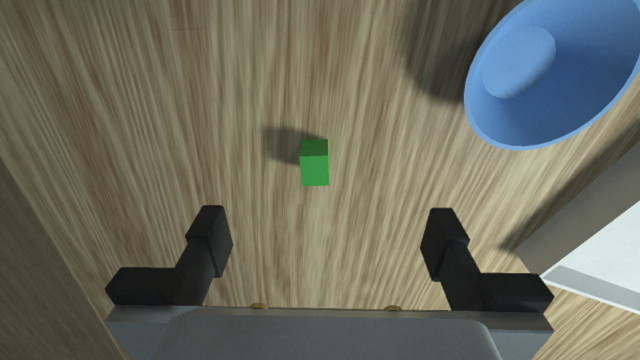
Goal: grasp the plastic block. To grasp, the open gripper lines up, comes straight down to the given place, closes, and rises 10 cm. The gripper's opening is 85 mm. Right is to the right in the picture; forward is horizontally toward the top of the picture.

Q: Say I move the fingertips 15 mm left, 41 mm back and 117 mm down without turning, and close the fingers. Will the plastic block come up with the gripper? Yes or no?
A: Yes
